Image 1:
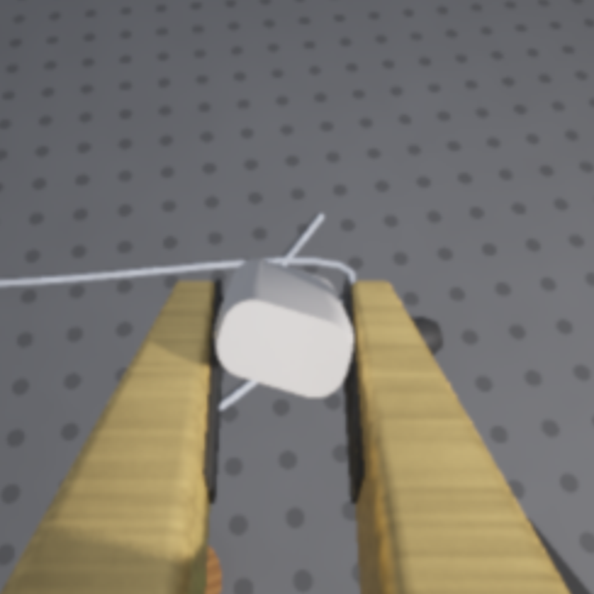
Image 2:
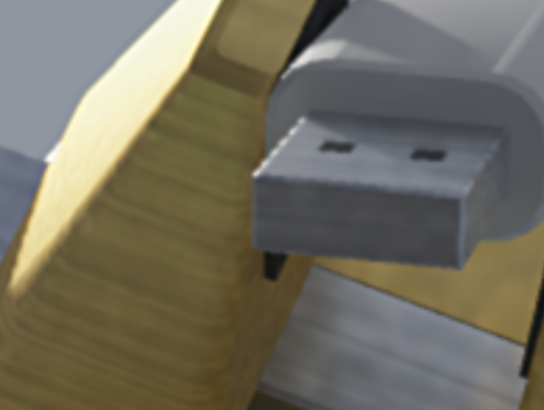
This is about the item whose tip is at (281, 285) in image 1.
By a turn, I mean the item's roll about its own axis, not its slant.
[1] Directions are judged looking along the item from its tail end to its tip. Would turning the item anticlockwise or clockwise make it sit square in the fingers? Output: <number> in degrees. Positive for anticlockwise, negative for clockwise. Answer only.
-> 16.5
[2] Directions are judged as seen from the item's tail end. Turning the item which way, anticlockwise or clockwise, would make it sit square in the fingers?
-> Anticlockwise
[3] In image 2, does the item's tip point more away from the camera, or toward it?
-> Toward
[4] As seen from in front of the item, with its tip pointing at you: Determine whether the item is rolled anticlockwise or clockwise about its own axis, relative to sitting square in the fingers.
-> Anticlockwise
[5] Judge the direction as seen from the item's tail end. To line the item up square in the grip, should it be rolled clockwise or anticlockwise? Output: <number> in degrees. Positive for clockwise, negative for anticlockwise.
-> -16.5
